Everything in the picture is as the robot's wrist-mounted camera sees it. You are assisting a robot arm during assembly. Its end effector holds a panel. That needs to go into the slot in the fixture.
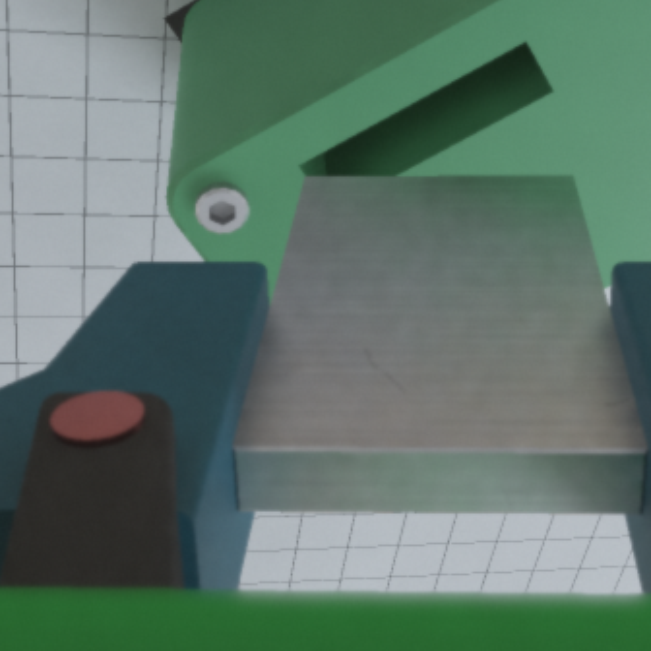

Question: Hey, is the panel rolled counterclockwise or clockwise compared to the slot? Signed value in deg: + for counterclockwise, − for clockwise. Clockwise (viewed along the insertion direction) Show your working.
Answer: Across its tip, its midline runs from (306, 198) to (572, 198)
Matched to the slot, that would run from (324, 256) to (558, 138)
So it's rolled about 29° clockwise
=> -29

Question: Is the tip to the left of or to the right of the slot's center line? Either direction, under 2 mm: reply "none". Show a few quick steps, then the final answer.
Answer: Tip at (438, 198), slot at (425, 128)
Gap along the axis ≈ 13.9 mm
Pushed straight in, it lands at (420, 126)
Its miss has a component of 4.1 px left
Scale that way ≈ 10.22 px/mm
Offset = 4.1 / 10.22 = 0.4 mm
=> none

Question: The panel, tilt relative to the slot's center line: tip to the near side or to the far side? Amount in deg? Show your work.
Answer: If it were straight, the panel would be seen about 32° from end-on
It's seen about 22° from end-on
Its tail end leans 32 - 22 = 10° to the near side, so its tip points to the far side
=> 10° to the far side

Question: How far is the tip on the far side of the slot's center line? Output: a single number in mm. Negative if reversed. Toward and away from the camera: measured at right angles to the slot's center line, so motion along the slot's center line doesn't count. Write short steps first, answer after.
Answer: Tip at (438, 198), slot at (425, 128)
Gap along the axis ≈ 13.9 mm
Pushed straight in, it lands at (420, 126)
Its miss has a component of 3.9 px to the near side
Scale that way ≈ 9.0 px/mm
Offset = 3.9 / 9.0 = 0.4 mm
=> -0.4

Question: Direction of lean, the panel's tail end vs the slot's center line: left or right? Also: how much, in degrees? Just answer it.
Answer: 5° left

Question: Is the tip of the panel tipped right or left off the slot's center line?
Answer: right

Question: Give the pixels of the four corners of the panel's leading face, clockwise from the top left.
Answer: (305, 175), (573, 174), (571, 221), (307, 221)

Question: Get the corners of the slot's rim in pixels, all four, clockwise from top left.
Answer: (298, 165), (526, 41), (553, 91), (330, 211)

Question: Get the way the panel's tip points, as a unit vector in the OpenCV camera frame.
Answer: [0.03, -0.39, 0.92]

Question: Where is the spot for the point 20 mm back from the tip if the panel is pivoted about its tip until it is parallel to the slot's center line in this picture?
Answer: (472, 333)

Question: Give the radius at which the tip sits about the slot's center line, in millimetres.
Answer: 0.6

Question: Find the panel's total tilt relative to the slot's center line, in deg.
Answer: 12
